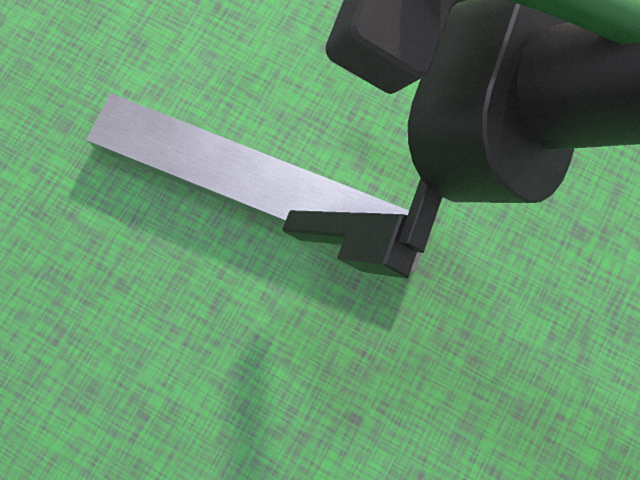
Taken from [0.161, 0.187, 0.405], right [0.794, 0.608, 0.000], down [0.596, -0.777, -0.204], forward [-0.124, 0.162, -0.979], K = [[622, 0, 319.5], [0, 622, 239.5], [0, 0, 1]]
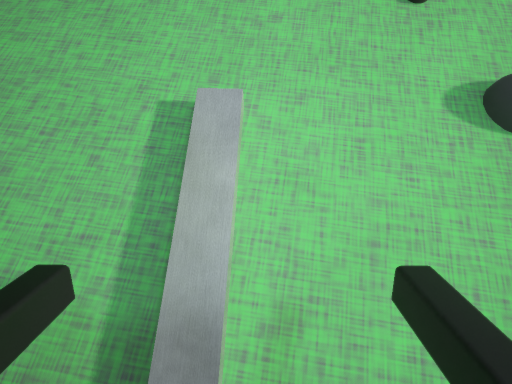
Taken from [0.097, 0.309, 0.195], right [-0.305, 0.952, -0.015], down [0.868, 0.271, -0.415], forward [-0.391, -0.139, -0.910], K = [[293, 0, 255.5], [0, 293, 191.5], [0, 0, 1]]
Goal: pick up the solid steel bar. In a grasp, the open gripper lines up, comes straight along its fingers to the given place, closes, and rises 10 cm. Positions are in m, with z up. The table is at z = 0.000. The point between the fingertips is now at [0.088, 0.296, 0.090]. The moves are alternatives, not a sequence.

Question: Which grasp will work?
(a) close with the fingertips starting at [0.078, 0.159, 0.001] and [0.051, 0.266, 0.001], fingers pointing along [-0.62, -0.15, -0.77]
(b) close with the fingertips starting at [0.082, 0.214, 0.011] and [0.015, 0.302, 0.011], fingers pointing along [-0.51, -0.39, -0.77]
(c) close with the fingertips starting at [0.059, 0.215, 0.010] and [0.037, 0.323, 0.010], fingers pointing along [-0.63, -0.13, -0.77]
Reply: (c)
